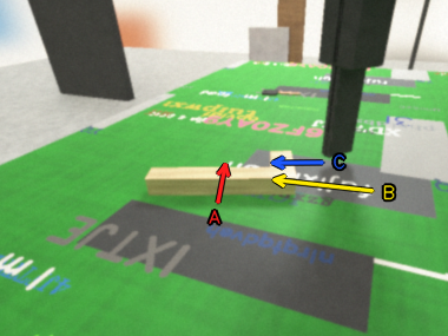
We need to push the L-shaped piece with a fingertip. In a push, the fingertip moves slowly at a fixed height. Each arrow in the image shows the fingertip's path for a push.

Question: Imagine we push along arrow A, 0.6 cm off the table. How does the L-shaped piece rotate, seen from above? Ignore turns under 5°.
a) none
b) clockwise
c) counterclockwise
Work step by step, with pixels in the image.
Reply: The push goes from (218, 201) to (225, 165).
In the image, it goes mostly up.
The center of mass is at (235, 177).
The push's line passes left of the center of mass.
Pushing up, left of the center of mass, turns it clockwise.
Answer: b
